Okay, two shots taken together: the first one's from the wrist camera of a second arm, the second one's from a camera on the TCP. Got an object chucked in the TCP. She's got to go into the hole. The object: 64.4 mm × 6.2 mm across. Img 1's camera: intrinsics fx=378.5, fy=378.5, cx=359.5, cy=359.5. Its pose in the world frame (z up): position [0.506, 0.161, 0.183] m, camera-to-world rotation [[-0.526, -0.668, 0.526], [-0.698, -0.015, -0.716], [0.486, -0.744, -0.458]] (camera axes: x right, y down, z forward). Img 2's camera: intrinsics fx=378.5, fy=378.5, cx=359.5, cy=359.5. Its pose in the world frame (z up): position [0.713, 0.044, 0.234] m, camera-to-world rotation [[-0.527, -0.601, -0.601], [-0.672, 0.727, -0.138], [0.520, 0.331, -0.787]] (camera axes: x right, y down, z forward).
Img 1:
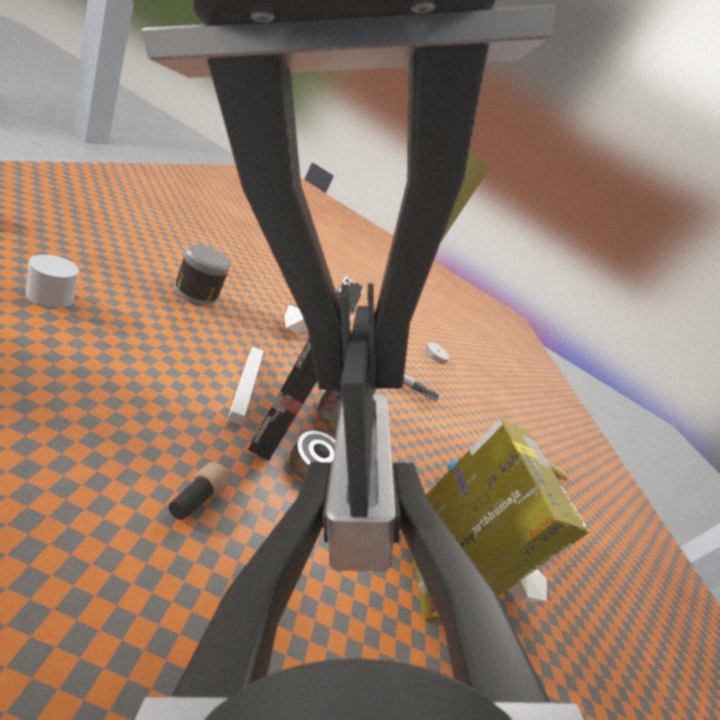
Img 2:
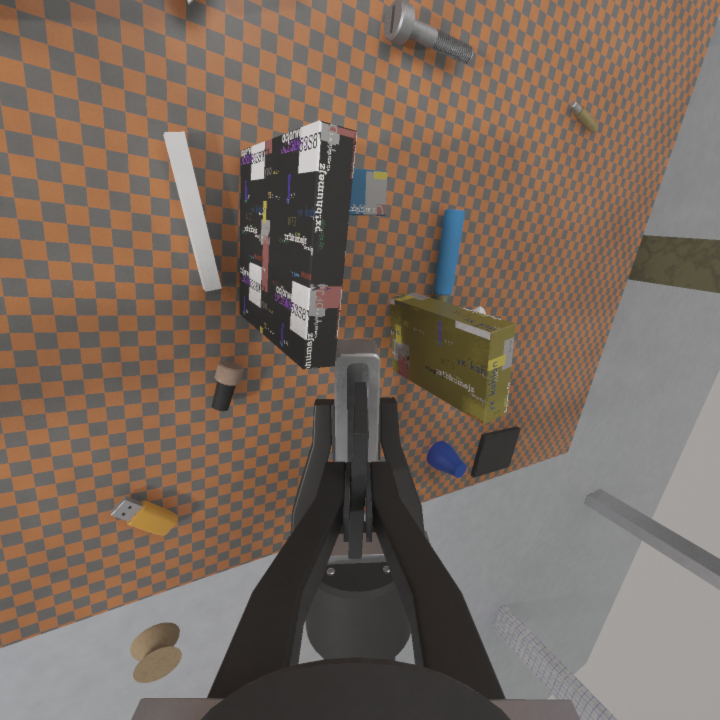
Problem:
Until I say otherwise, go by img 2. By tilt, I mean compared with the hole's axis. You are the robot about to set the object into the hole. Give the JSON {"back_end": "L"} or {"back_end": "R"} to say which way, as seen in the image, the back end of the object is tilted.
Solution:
{"back_end": "L"}
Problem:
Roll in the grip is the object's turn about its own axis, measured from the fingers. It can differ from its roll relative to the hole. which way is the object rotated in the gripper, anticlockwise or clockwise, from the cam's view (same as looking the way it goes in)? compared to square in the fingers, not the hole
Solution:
clockwise
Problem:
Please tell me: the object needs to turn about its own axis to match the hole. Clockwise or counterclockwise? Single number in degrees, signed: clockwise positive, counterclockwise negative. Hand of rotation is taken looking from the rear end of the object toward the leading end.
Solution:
-2
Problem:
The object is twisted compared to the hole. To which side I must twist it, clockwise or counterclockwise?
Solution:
Counterclockwise
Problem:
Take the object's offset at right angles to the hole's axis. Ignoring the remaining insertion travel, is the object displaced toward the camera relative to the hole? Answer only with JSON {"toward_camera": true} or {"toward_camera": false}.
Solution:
{"toward_camera": false}
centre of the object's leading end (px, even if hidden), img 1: [364, 454]
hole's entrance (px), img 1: [363, 442]
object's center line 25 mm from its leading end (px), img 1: [361, 404]
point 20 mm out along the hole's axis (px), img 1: [364, 404]
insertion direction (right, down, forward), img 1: [0.00, 0.89, 0.46]
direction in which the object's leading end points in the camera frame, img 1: [0.04, 0.89, 0.46]
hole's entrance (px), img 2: [357, 423]
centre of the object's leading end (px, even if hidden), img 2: [358, 435]
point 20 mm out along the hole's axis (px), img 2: [359, 442]
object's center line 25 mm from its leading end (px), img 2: [358, 461]
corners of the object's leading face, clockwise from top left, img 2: [355, 382], [365, 382], [360, 483], [351, 482]
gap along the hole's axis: 0.3 mm
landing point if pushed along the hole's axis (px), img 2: [358, 434]
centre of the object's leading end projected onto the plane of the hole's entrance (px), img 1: [364, 454]
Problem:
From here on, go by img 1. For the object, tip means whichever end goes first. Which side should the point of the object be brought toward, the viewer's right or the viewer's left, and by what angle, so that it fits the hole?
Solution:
The viewer's left, 2°
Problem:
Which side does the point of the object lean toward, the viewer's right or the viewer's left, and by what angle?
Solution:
The viewer's right, 2°
